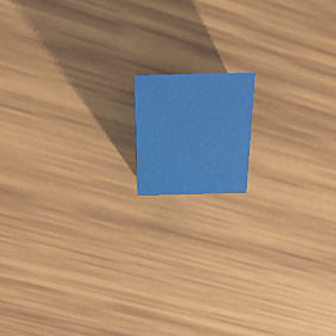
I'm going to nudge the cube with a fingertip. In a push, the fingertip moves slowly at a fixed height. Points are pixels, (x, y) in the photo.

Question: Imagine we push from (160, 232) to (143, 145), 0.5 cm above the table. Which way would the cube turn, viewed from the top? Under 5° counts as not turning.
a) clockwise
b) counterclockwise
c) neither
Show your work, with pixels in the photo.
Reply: In the photo, it goes mostly up.
The center of mass is at (186, 132). Projected to the push's height, it's at (182, 130).
The push's line passes left of the center of mass.
Pushing up, left of the center of mass, turns it clockwise.
Answer: a
